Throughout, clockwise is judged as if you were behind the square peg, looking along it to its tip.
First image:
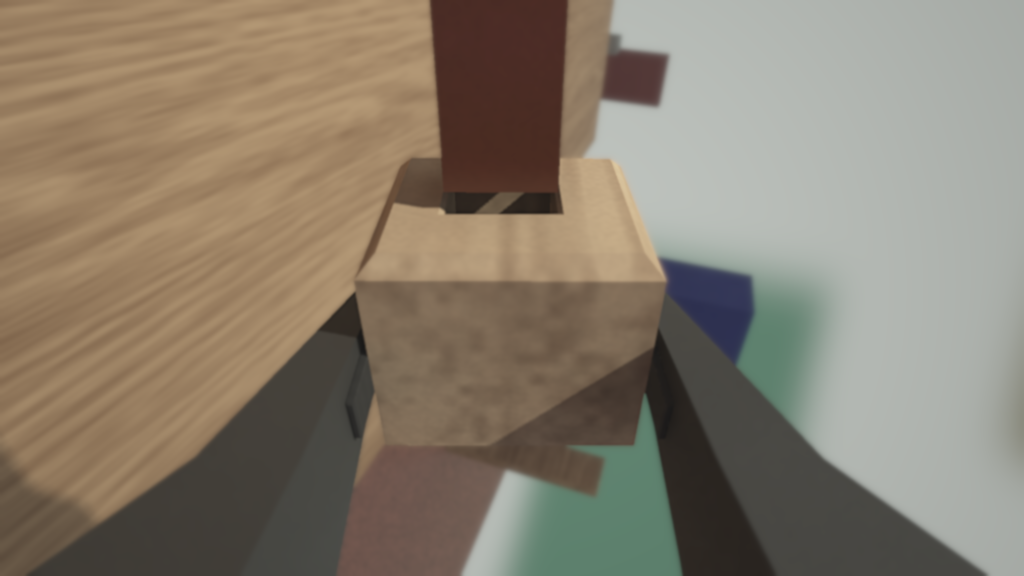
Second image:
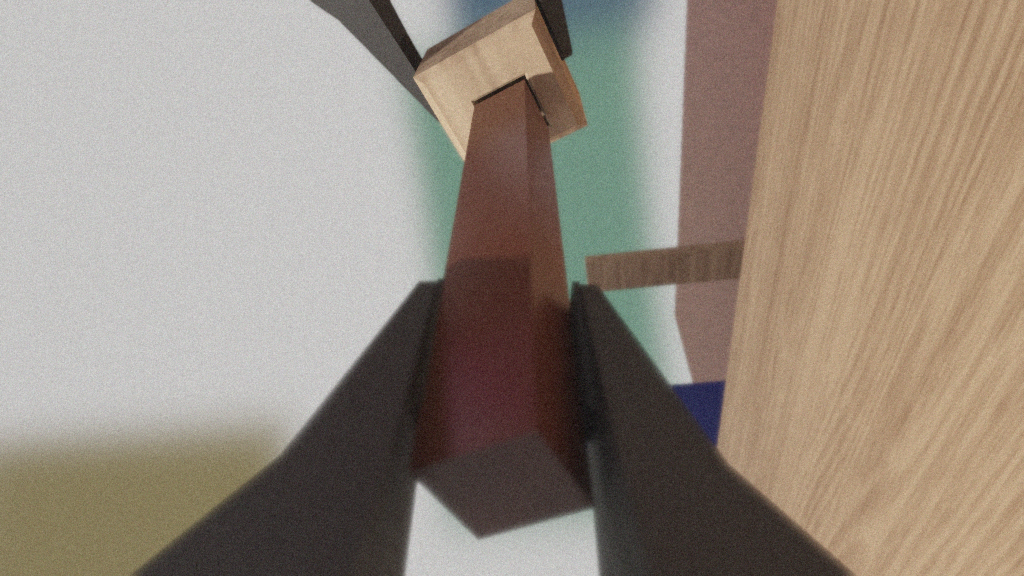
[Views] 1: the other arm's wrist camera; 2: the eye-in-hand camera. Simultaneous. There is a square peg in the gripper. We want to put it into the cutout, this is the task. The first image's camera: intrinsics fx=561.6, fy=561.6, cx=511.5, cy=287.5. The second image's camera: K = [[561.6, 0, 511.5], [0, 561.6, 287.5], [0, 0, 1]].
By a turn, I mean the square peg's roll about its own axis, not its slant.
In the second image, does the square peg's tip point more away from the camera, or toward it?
Away
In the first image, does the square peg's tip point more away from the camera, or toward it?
Away
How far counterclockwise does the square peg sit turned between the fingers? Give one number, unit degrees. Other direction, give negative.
29
